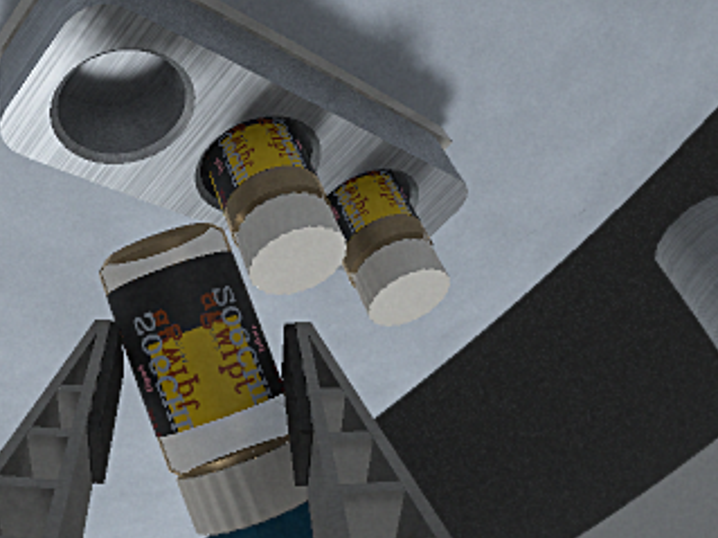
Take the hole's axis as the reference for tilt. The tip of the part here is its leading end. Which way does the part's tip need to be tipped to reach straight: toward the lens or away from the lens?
Away from the lens, by 30°.
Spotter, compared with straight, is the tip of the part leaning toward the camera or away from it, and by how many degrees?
Toward the camera, 30°
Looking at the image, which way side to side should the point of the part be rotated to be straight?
Right
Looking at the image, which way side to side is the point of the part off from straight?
Left
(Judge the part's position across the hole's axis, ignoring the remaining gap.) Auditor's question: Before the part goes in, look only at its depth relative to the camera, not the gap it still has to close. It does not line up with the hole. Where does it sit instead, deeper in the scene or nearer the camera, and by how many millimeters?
Nearer the camera, 2.0 mm
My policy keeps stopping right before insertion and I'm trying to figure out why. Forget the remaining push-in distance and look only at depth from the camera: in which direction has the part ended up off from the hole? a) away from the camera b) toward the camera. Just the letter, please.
b
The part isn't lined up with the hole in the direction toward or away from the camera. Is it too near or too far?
Too near
